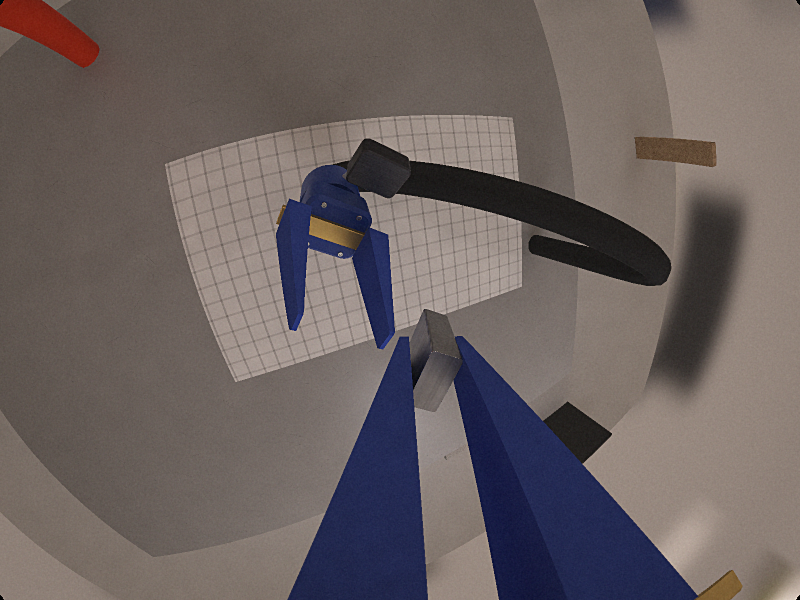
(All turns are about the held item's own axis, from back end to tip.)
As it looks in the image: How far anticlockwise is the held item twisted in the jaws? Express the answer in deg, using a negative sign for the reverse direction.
-20
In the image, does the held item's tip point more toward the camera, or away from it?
away
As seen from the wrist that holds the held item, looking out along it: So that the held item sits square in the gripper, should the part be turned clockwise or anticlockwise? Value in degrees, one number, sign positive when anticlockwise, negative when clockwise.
20
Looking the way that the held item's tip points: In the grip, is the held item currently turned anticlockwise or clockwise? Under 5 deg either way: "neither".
clockwise
